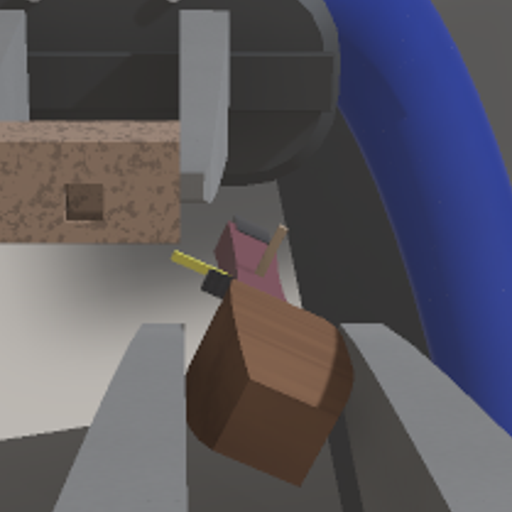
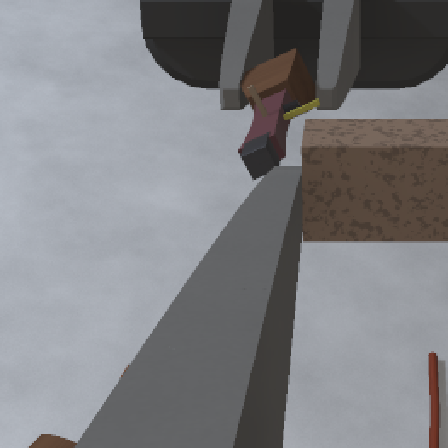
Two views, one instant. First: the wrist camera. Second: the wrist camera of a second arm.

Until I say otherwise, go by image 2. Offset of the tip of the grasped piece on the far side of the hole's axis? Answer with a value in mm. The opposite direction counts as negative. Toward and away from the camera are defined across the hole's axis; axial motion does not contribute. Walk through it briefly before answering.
Image 2: tip at (259, 163), hole at (392, 171)
Image 1: tip at (243, 237), hole at (83, 202)
Let g be the gap along the axis, d the offset away from image 2's camera, and s the offset to the right in image 2
s ≈ -25.8 mm
In image 2 it looks 4.8 mm out along the axis: 0.35 g - 0.91 d - 0.2 s = 4.8
In image 1 it looks -1.5 mm out along the axis: 0.27 g + 0.9 d + 0.35 s = -1.5
Solving: g = 11.6 mm, d = 4.9 mm
Answer: +4.9
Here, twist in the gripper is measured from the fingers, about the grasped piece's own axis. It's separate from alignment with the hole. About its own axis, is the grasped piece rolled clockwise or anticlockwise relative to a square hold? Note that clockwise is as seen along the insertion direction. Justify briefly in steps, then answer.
Across its tip, its midline runs from (246, 168) to (272, 157)
Square in the fingers, that would run from (245, 163) to (273, 163)
So it's rolled about 25° clockwise
Answer: Clockwise
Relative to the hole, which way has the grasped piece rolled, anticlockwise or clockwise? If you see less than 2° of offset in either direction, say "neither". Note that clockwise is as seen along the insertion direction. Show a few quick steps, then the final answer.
Across its tip, its midline runs from (246, 168) to (272, 157)
Matched to the hole, that would run from (245, 163) to (273, 163)
So it's rolled about 25° clockwise
Answer: Clockwise
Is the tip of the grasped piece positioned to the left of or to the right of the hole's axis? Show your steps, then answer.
Tip at (259, 163), hole at (392, 171)
Gap along the axis ≈ 11.6 mm
Pushed straight in, it lands at (253, 184)
Its miss has a component of 137.0 px to the left
Scale that way ≈ 5.3 px/mm
Offset = 137.0 / 5.3 = 25.8 mm
Answer: Left
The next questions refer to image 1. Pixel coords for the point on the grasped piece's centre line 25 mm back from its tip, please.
(251, 286)
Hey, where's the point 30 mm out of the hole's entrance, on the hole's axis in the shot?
(69, 256)
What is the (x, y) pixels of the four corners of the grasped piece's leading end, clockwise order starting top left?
(235, 213), (268, 228), (252, 260), (219, 245)
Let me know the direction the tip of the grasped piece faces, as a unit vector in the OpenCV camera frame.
[-0.01, -0.35, 0.94]
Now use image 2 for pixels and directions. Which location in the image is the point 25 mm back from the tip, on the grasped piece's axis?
(270, 125)
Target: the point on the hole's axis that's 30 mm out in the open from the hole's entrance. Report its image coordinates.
(386, 124)
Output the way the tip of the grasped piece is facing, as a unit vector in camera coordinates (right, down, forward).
[0.00, 0.35, -0.94]
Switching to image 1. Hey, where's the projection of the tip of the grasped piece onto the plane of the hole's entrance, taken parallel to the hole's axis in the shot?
(240, 217)
